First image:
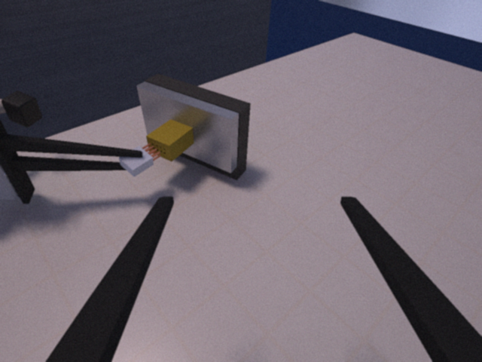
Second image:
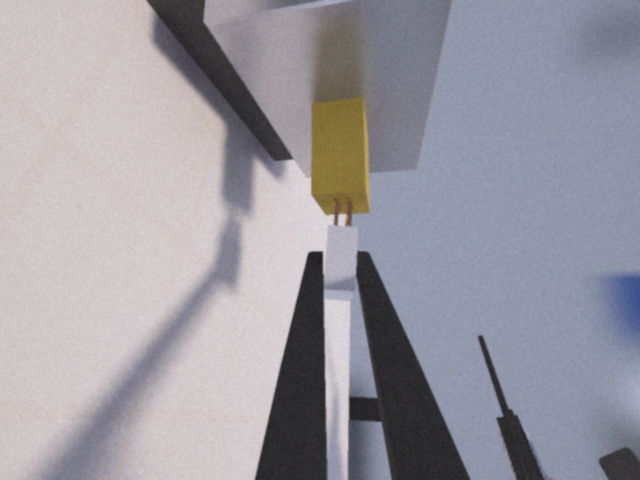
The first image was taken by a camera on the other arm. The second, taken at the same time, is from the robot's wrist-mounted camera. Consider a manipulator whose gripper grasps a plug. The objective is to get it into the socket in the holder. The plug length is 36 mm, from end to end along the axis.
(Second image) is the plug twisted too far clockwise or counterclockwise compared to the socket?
clockwise
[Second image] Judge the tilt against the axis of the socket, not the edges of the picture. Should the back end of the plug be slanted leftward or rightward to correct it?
It should be slanted rightward.
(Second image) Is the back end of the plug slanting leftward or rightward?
It slants leftward.
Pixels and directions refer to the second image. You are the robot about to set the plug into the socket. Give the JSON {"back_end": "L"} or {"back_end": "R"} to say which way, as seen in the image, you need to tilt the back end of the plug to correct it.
{"back_end": "R"}
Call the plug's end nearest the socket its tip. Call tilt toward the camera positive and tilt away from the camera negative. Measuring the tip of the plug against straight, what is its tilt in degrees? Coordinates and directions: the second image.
-9.2°
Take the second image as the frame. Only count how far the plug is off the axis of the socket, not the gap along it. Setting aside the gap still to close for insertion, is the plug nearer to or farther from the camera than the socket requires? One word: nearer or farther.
nearer
